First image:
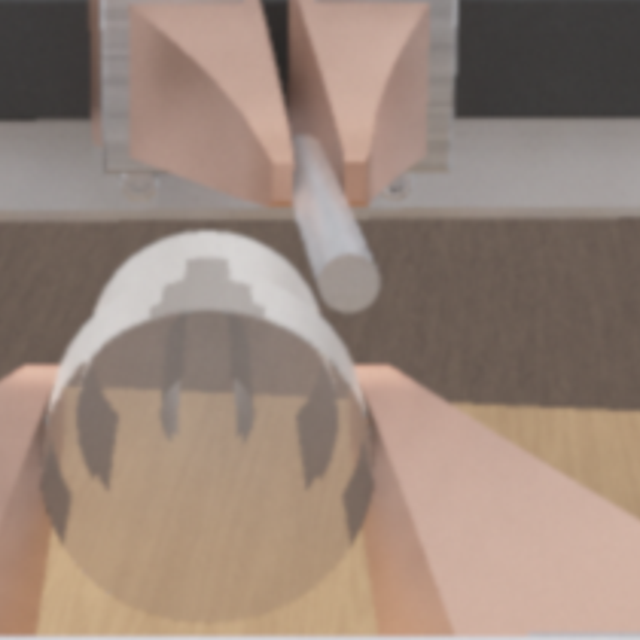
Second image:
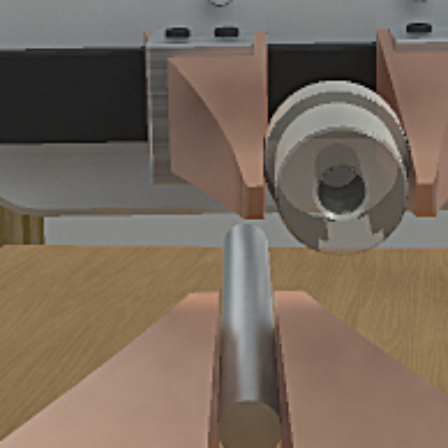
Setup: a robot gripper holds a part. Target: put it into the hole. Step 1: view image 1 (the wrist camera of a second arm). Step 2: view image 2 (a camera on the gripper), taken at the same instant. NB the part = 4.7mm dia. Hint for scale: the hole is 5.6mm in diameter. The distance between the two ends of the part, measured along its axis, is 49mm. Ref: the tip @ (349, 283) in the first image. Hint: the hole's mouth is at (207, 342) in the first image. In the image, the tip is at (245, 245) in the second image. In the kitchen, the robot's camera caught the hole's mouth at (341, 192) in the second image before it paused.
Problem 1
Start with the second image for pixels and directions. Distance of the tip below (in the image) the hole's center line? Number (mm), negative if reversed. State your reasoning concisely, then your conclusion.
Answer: Tip at (245, 245), hole at (341, 192)
Gap along the axis ≈ 18.7 mm
Pushed straight in, it lands at (248, 202)
Its miss has a component of 10.0 px toward the bottom of the picture
Scale that way ≈ 8.31 px/mm
Offset = 10.0 / 8.31 = 1.2 mm
Answer: 1.2
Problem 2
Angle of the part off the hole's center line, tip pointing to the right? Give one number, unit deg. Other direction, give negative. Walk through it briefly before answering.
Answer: Tip at (245, 245)
30 mm back along its center line: (247, 341)
If it were straight, that would be at (238, 339)
The difference has a component of 9.4 px to the right
At about 11.74 px/mm, that's 9.4 / 11.74 = 0.8 mm
Its rear end leans asin(0.8 / 30) = 2° that way, so its tip points to the left
Answer: -2
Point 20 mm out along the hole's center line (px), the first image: (207, 266)
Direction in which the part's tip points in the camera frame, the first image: [0.03, 0.24, -0.97]
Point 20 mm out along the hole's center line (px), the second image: (350, 237)
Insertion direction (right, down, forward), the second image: [0.03, -0.24, 0.97]
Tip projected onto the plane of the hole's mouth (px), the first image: (368, 356)
